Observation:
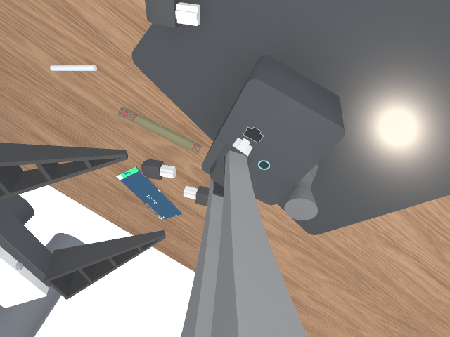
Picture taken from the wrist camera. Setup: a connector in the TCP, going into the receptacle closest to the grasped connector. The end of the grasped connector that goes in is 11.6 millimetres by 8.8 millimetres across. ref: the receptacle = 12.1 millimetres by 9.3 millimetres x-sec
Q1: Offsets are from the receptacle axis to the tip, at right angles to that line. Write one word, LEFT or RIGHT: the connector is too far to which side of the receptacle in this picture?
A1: LEFT

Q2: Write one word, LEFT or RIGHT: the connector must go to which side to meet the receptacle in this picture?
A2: RIGHT

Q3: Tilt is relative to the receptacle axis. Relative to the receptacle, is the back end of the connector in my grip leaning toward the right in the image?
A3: No
